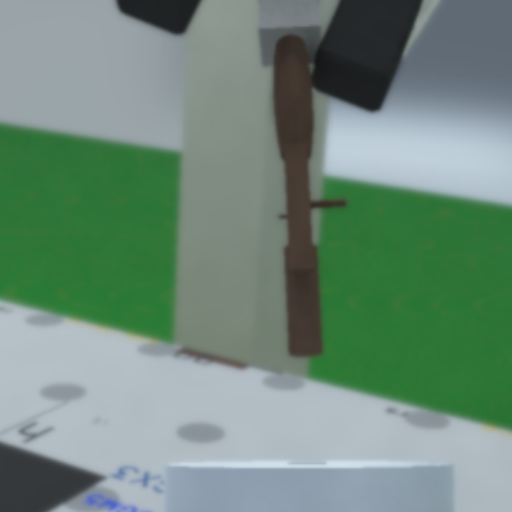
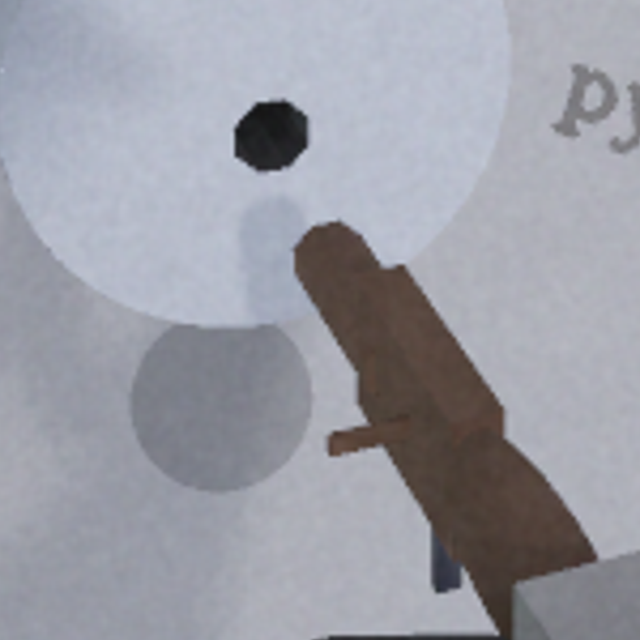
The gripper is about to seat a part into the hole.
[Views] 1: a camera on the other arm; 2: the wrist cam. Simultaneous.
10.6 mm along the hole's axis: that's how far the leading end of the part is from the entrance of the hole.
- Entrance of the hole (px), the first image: [305, 463]
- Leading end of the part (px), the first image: [305, 354]
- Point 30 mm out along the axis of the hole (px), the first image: [304, 158]
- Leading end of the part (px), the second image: [326, 252]
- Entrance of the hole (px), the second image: [271, 136]
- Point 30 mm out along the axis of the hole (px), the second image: [447, 408]
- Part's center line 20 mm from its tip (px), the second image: [473, 478]
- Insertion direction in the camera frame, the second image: [-0.38, -0.32, 0.87]
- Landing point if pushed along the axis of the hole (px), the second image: [273, 167]
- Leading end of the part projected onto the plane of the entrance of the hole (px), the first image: [306, 462]

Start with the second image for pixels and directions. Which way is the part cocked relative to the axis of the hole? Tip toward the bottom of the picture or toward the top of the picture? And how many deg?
4.3° up

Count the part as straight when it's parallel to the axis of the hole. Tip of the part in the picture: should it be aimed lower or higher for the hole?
lower

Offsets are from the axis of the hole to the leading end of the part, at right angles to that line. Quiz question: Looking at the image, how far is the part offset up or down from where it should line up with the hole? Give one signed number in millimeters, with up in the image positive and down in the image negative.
-2 mm

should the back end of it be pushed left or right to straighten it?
left

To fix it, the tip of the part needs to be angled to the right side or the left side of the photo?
It needs to be angled to the right side.

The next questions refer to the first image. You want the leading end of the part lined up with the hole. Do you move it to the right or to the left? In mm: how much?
0 mm

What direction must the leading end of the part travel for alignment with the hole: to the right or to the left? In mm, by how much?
0 mm
